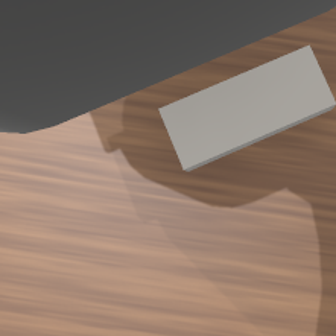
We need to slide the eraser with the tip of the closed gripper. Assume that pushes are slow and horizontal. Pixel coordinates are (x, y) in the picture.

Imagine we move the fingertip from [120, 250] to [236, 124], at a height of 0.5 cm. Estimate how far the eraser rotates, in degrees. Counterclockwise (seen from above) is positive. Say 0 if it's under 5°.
0
